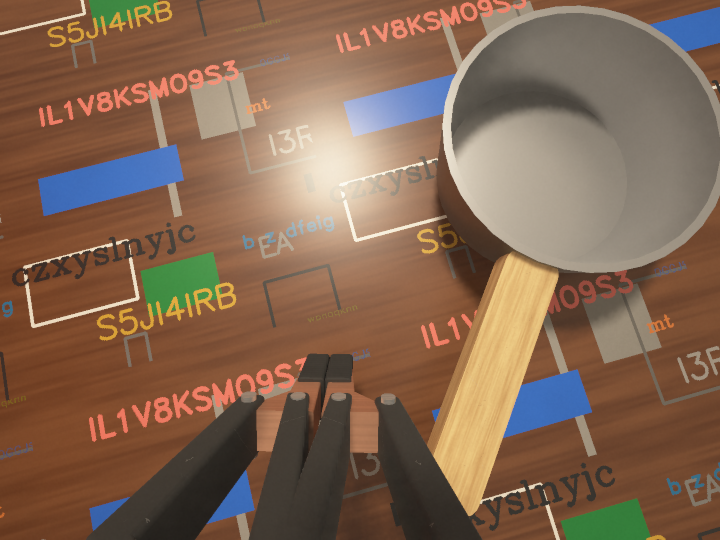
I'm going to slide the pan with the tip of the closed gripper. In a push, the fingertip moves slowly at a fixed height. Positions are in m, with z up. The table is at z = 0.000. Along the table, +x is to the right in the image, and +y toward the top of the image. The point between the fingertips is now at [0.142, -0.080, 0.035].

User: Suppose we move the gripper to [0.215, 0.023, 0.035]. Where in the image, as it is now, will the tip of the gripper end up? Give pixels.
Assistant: [492, 139]

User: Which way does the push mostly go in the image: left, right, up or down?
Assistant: up

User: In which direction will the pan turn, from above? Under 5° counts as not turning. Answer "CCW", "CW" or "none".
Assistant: CW

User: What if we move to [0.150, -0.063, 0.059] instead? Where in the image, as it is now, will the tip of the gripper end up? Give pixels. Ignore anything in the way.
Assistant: [347, 330]

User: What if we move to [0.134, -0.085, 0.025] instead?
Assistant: [313, 380]
